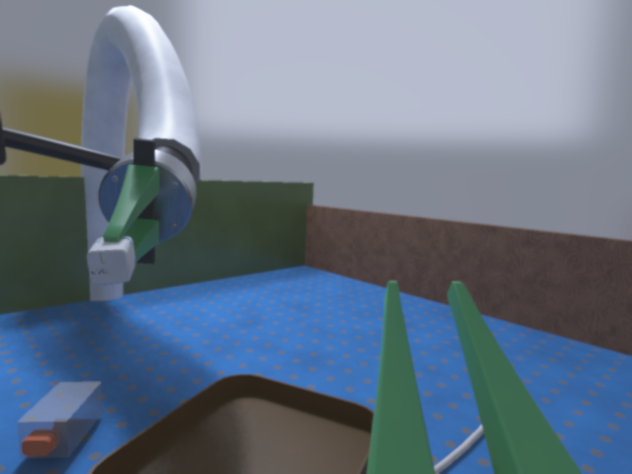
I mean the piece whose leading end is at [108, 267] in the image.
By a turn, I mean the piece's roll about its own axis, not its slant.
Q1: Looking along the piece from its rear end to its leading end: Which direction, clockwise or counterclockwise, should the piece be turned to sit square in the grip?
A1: counterclockwise
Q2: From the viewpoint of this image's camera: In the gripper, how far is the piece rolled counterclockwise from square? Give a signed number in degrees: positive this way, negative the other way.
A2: 6
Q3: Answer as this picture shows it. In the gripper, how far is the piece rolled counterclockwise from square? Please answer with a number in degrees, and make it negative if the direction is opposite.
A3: 6
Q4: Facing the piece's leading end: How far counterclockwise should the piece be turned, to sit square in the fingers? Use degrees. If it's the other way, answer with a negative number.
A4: -6
